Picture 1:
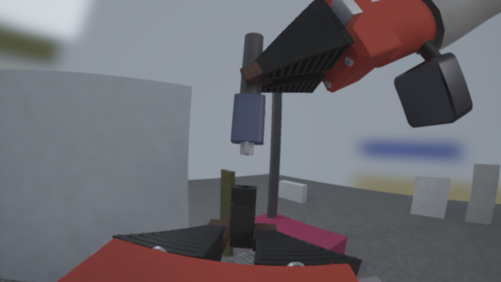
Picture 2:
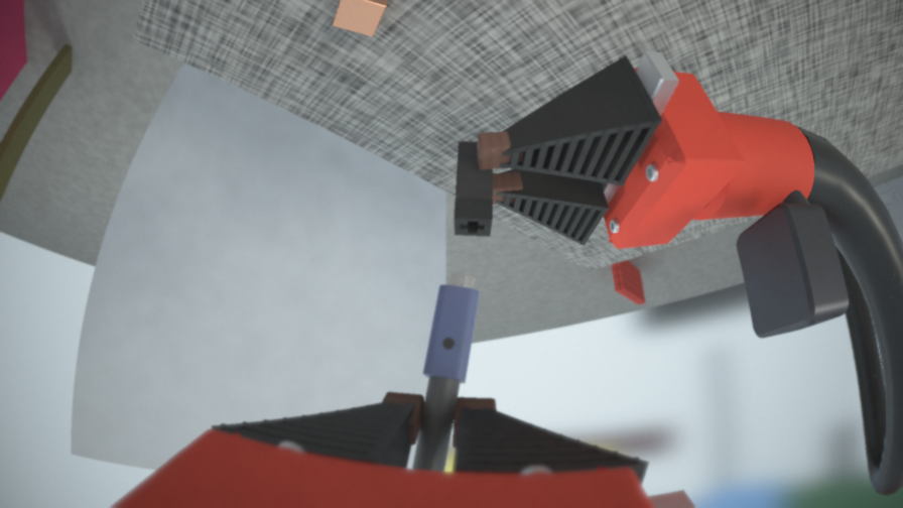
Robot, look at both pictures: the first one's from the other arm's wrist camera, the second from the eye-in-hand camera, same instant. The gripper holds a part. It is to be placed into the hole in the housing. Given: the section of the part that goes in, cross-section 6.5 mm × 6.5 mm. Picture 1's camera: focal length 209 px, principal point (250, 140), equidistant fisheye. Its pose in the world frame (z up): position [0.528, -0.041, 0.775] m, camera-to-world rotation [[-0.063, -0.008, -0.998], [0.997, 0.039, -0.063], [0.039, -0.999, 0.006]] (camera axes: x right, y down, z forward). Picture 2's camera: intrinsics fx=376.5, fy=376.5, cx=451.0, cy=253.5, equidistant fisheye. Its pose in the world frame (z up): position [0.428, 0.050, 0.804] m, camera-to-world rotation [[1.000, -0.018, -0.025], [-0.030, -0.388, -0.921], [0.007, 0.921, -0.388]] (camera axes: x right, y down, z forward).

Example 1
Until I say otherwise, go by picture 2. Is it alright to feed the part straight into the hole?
Not yet. Swing the part's rear end 6.5° to the right, pivoting on its tip. Shift the part 0.2 cm to the right. Then push it straight in.
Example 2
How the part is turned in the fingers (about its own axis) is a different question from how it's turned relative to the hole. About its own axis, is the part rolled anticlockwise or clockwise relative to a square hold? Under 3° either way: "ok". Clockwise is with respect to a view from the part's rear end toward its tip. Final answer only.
ok
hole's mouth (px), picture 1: (245, 186)
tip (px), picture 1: (246, 154)
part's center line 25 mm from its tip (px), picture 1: (249, 105)
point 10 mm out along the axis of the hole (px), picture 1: (246, 165)
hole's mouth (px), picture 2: (472, 227)
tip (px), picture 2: (462, 275)
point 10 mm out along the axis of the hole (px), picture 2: (471, 258)
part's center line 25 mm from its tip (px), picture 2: (447, 364)
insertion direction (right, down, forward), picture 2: [0.06, -0.92, 0.40]
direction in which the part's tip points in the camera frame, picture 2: [0.17, -0.91, 0.39]
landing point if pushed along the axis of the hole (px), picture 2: (465, 227)
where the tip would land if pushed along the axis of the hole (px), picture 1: (244, 186)
